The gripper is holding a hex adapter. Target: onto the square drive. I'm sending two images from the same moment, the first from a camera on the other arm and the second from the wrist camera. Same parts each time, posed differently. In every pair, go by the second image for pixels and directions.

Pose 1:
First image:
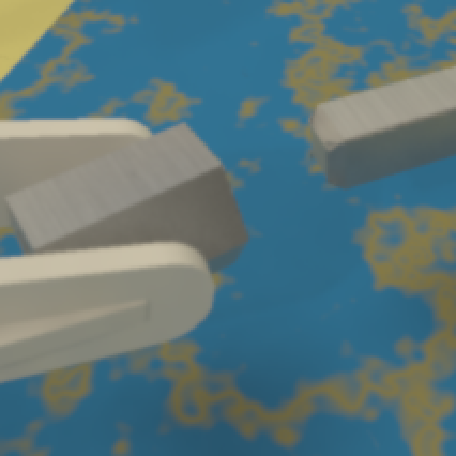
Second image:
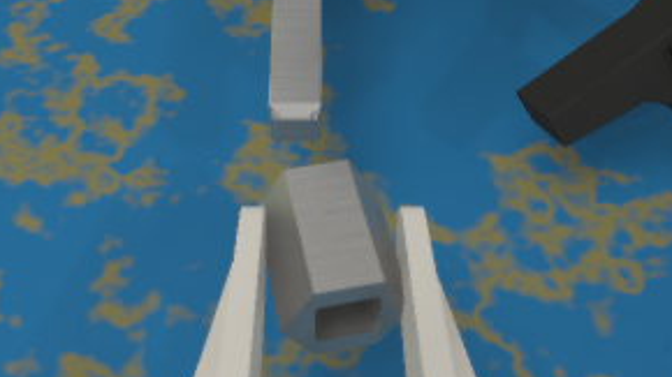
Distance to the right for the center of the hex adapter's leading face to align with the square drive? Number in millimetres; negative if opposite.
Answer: -3.5
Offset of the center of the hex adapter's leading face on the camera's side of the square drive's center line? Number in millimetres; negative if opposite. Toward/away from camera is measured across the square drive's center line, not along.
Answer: 1.4
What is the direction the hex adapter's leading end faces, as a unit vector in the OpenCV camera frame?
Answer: [-0.21, -0.80, 0.57]

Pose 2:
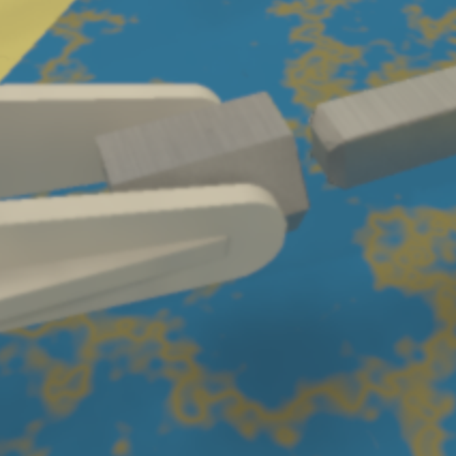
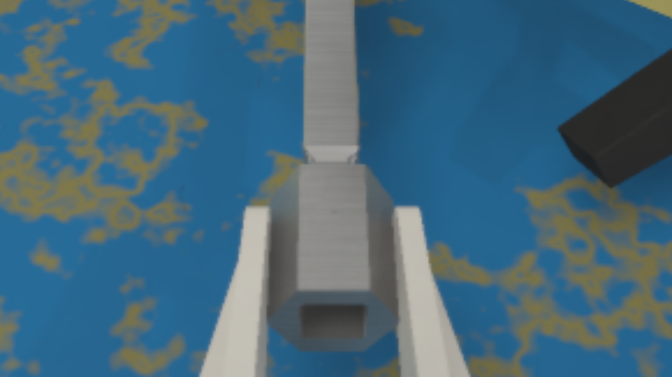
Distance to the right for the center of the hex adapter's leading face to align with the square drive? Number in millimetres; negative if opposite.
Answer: 0.0
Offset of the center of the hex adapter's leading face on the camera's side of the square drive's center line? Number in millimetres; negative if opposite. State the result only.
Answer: 0.0
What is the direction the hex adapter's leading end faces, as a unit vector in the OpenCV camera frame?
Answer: [0.00, -0.81, 0.59]

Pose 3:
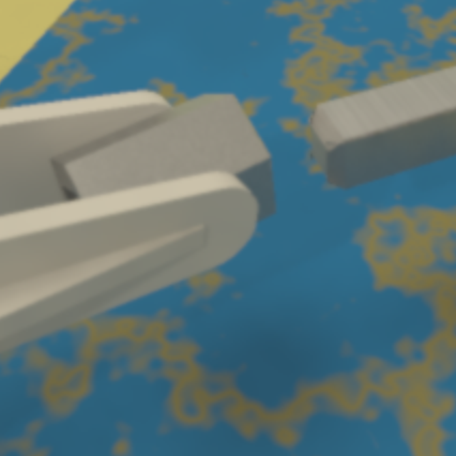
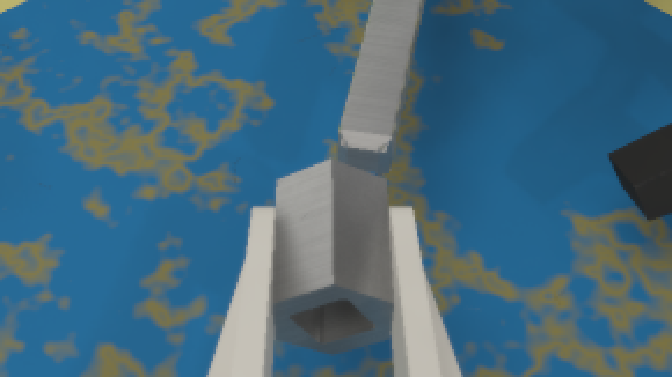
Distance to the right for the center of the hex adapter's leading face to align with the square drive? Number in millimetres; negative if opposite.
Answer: 3.5
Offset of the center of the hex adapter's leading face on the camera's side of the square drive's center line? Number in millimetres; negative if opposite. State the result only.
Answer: 0.4
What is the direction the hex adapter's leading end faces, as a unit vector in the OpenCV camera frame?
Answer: [0.00, -0.81, 0.59]
